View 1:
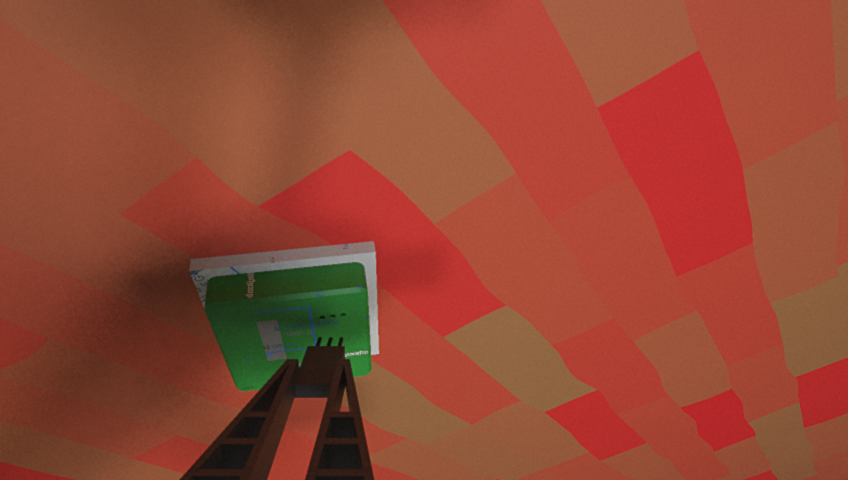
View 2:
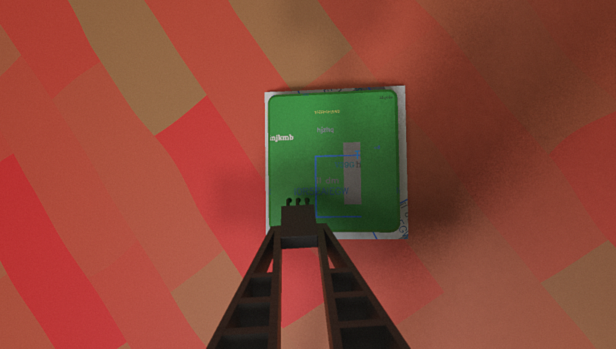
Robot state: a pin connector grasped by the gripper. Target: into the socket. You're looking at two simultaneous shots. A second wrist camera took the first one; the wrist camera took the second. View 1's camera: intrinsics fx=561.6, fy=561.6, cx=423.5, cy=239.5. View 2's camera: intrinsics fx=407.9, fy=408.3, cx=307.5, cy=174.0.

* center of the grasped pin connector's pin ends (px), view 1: [330, 338]
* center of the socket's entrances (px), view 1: [332, 316]
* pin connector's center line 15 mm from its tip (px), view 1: [323, 364]
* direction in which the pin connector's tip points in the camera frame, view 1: [0.00, -0.35, 0.94]
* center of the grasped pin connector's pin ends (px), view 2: [297, 199]
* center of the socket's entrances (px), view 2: [298, 200]
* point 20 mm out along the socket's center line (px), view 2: [288, 201]
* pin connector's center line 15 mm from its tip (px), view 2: [298, 220]
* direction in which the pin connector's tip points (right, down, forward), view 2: [-0.05, -0.41, 0.91]
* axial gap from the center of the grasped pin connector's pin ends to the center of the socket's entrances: 8.5 mm
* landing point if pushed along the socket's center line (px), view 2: [301, 199]
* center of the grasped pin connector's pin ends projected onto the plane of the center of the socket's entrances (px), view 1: [329, 317]
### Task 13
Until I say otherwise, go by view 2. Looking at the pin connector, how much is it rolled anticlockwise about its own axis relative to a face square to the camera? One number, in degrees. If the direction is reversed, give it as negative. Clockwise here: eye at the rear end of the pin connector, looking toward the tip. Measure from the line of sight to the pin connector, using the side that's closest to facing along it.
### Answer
0
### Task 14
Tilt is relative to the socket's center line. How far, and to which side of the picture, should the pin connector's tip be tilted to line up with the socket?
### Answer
10° to the right
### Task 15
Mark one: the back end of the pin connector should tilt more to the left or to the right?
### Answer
left
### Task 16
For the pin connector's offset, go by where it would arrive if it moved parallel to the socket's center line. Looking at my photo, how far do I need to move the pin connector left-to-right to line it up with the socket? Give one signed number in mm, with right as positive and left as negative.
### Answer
-1.1 mm
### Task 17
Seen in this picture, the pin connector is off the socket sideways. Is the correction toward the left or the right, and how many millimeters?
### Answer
Toward the left, 1.1 mm
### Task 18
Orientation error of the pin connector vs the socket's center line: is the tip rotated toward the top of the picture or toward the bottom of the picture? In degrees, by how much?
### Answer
26 deg up
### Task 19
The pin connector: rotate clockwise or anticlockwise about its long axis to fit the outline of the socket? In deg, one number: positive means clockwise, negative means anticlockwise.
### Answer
0
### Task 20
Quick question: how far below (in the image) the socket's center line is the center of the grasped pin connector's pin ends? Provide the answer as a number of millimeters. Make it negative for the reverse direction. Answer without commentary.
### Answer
-0.3
